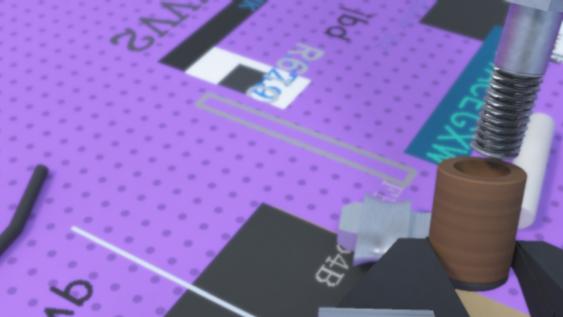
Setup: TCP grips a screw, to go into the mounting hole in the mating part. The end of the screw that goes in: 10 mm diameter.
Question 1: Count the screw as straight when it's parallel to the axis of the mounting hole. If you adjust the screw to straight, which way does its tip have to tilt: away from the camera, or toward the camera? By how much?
Toward the camera, 5 degrees
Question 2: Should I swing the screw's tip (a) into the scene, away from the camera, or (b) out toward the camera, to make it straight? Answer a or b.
b
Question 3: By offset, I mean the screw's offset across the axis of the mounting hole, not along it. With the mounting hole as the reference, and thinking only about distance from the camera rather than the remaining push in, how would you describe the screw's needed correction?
Closer to the camera
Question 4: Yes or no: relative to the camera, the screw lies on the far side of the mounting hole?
Yes
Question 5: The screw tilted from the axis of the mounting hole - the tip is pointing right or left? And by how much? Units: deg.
Left, 7°
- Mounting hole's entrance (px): x=482, y=168
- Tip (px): x=494, y=150
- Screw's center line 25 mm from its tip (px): x=532, y=25
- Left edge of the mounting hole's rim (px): x=453, y=165
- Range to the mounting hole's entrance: 14.6 cm
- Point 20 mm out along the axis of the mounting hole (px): x=497, y=67
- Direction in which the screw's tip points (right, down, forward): [-0.11, 0.85, 0.51]
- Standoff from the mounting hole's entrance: 3 mm
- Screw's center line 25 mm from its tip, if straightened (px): x=515, y=21
